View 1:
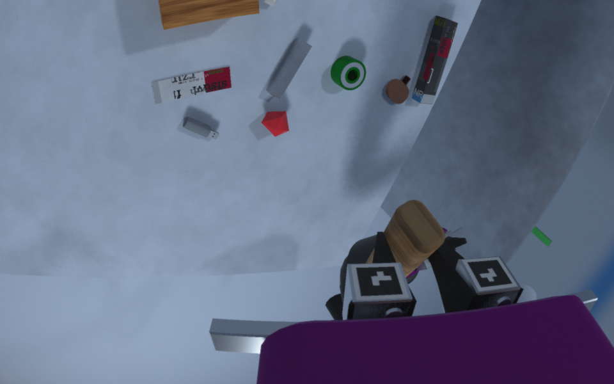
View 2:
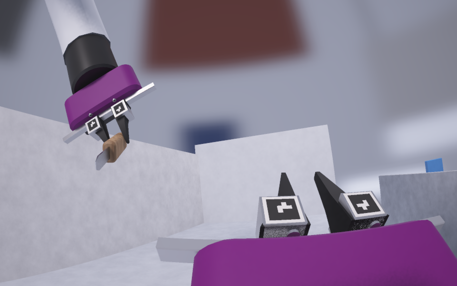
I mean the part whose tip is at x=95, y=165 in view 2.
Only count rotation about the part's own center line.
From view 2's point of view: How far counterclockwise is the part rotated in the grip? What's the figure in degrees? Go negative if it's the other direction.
-30.6
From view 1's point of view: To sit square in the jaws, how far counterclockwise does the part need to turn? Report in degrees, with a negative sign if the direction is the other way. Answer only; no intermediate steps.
-30.6
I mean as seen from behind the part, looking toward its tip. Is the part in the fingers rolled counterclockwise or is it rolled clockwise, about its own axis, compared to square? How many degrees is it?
counterclockwise, 30.6 degrees
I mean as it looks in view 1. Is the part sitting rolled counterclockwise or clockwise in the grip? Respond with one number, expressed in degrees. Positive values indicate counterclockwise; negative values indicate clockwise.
30.6
